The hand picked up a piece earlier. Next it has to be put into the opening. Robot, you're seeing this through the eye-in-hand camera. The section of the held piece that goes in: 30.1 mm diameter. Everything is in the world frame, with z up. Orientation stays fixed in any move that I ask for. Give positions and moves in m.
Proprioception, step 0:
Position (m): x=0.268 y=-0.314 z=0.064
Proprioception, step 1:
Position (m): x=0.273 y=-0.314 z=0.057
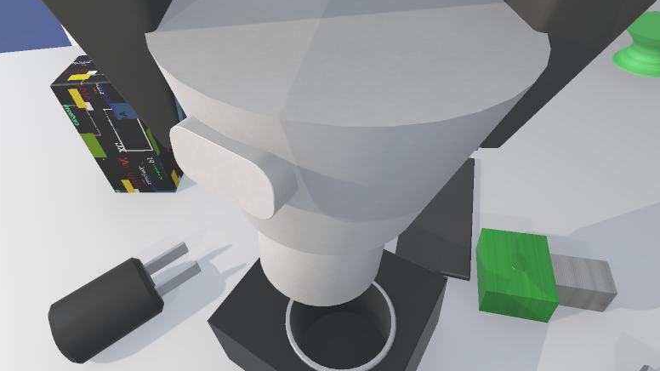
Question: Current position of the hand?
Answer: x=0.273 y=-0.314 z=0.057
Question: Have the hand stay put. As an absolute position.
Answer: x=0.273 y=-0.314 z=0.057
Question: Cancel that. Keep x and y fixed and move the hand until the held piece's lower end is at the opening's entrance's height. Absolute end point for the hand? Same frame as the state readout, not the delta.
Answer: x=0.273 y=-0.314 z=0.025
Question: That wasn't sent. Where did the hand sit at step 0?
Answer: x=0.268 y=-0.314 z=0.064
